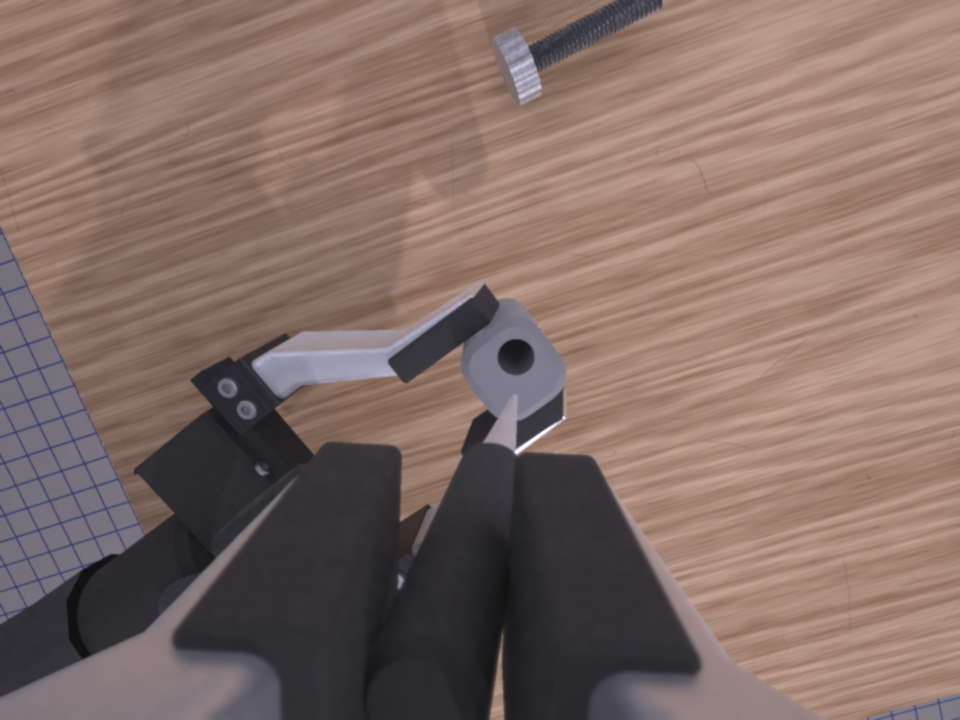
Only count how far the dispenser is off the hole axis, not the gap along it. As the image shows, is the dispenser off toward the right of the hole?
No

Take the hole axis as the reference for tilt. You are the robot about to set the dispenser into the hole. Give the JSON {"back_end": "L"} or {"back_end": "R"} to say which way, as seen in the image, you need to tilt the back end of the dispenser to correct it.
{"back_end": "R"}

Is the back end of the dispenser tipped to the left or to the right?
left

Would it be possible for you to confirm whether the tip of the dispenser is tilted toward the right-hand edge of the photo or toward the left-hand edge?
It is tilted toward the right-hand edge.

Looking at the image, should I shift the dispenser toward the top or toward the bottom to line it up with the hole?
Shift it toward the top of the image.

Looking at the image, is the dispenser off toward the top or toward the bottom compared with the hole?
It's off toward the bottom of the image.
